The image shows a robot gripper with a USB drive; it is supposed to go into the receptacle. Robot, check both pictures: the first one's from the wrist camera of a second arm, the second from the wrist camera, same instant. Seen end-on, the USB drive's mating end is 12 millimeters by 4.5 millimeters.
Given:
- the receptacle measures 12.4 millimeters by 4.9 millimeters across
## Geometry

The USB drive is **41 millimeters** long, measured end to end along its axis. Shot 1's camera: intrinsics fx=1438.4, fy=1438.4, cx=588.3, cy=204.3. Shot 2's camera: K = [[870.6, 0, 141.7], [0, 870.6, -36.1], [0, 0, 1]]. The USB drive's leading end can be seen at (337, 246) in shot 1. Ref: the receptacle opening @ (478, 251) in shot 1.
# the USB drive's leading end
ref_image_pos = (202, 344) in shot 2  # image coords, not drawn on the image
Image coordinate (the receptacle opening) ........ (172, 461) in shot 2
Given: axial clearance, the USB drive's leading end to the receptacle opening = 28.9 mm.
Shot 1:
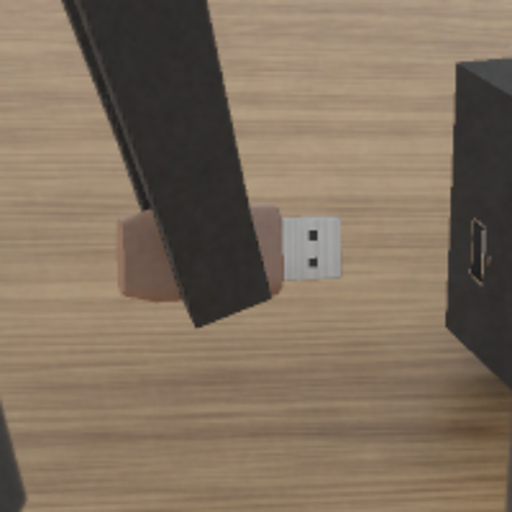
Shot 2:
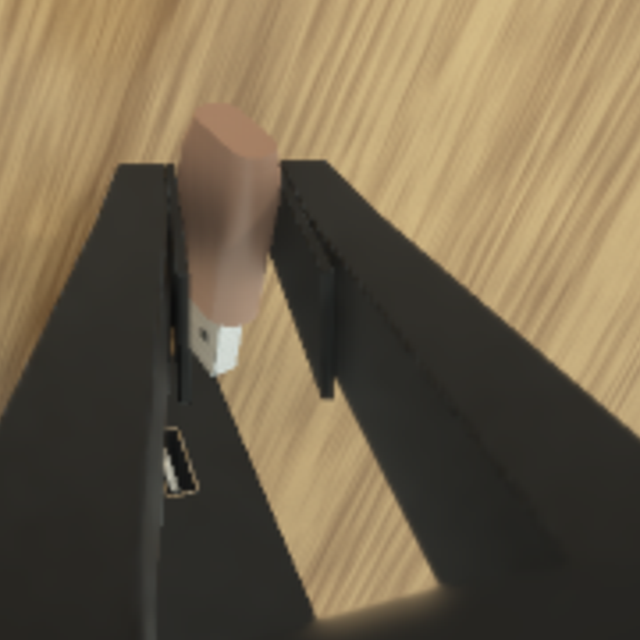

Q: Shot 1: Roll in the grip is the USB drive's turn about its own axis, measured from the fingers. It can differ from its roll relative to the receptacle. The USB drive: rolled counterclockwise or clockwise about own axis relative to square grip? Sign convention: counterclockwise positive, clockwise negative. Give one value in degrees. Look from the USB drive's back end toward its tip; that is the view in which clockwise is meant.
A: 30.6
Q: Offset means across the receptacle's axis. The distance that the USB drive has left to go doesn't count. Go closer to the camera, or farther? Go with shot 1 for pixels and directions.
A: Closer.
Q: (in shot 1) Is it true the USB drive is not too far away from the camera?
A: No
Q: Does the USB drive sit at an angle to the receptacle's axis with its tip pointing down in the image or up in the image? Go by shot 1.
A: down
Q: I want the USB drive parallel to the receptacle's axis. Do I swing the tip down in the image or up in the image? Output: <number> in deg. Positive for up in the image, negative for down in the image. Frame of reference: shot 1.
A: 5.9
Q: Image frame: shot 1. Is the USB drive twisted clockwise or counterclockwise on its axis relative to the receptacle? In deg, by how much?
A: 17.2° counterclockwise
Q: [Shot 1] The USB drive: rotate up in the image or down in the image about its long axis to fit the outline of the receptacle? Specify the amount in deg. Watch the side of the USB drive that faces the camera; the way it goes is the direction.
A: 17.2° down
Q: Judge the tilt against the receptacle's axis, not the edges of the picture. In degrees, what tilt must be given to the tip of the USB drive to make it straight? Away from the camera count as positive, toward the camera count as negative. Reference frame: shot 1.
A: +2.8°
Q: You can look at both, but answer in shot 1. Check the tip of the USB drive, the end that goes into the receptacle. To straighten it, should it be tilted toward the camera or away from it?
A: Away from it
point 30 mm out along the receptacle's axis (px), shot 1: (340, 274)
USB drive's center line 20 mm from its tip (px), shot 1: (235, 251)
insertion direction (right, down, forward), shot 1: [0.85, -0.13, 0.50]
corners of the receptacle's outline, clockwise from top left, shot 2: (150, 435), (176, 428), (196, 489), (168, 496)
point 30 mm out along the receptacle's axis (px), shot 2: (171, 326)
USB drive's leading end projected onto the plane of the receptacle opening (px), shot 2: (201, 476)
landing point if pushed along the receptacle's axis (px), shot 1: (470, 226)
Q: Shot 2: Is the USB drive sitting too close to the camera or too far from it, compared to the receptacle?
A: Too close
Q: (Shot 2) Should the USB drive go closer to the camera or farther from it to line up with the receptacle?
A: Farther
